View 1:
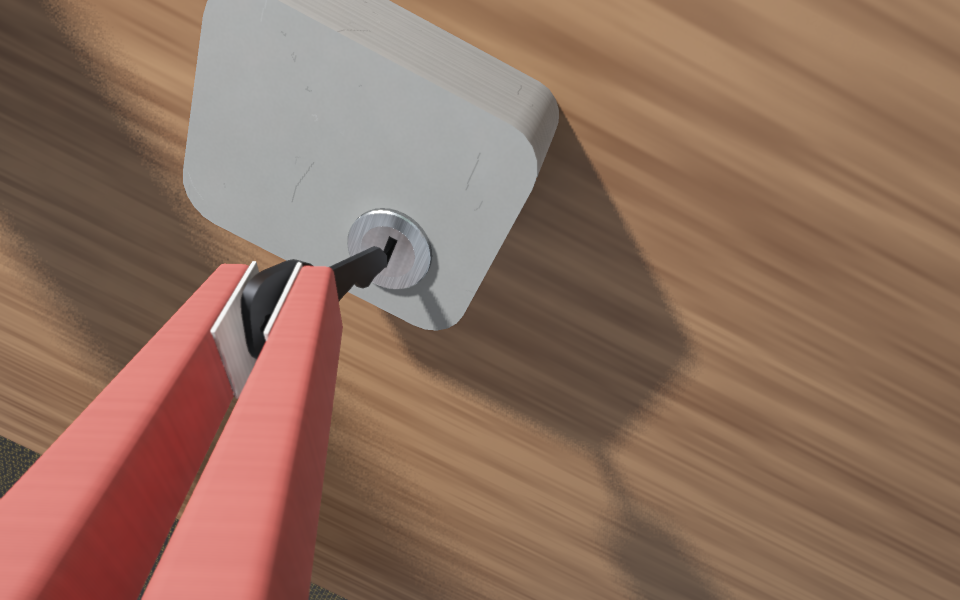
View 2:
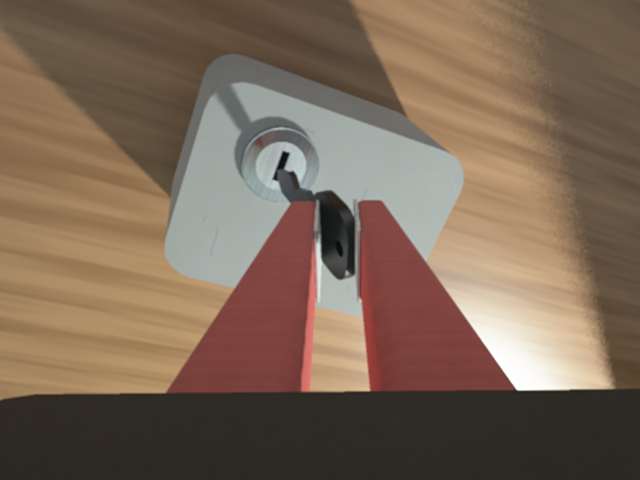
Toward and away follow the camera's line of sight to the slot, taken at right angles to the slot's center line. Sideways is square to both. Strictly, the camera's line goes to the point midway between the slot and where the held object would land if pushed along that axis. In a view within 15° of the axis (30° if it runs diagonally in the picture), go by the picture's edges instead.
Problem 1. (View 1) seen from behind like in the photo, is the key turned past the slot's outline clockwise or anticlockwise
anticlockwise
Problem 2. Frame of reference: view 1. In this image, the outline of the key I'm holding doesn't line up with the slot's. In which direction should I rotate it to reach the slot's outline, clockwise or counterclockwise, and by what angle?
Clockwise, 22°.
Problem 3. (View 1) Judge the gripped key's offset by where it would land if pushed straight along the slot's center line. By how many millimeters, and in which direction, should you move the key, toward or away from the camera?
0.8 mm away from the camera
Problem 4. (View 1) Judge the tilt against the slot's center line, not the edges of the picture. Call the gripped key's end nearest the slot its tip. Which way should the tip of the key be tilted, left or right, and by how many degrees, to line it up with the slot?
Left, 16 degrees
